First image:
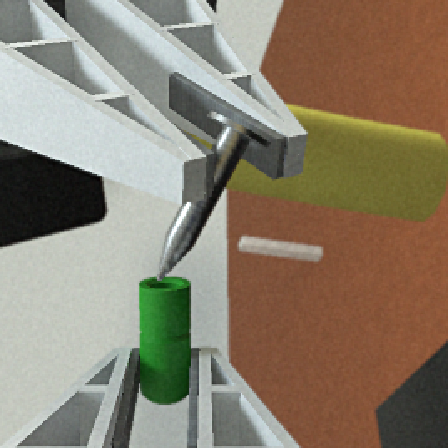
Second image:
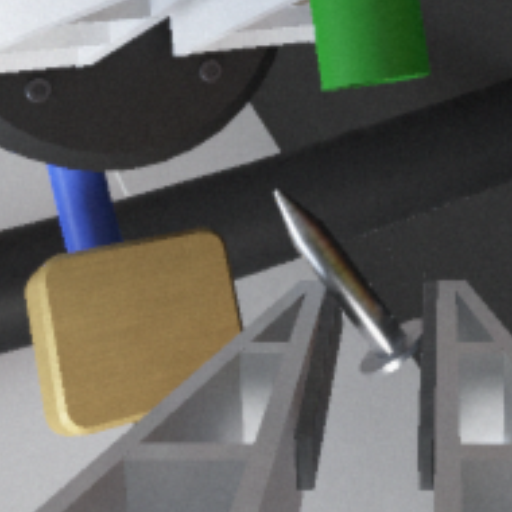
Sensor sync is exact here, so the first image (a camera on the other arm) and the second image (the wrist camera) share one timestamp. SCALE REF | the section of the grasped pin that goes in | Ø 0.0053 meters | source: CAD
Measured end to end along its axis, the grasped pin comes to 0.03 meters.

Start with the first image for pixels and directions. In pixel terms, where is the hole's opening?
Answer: [164, 283]
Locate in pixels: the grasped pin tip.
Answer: [158, 280]
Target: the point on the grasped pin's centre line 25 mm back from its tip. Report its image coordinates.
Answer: [226, 153]
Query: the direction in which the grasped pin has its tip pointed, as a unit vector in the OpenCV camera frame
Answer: [-0.47, 0.88, 0.10]
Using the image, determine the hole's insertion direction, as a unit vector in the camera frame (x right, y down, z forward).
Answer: [0.00, 0.98, 0.19]
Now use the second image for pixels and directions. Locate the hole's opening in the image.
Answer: [376, 82]
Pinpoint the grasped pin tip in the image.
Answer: [275, 189]
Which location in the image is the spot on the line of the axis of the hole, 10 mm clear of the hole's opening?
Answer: [390, 170]
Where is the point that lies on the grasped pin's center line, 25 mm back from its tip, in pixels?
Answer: [376, 324]
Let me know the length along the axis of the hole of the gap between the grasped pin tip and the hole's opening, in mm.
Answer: 11.6 mm
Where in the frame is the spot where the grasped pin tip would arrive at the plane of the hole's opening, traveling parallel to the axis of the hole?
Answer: [264, 109]
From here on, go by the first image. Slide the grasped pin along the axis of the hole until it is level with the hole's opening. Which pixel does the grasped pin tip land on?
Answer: [159, 343]
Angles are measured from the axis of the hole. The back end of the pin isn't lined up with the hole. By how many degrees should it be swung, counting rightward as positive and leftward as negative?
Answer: -28°
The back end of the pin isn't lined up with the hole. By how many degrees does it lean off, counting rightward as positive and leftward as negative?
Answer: +28°
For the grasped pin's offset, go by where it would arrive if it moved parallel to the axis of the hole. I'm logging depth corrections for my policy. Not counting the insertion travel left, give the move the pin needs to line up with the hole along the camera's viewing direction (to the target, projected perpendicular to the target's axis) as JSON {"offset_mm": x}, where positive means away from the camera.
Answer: {"offset_mm": 38.4}
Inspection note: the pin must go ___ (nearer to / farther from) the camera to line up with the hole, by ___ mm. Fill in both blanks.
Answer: Farther from, 38.4 mm
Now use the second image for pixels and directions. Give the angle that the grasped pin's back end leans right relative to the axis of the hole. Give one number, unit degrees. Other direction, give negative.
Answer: 27
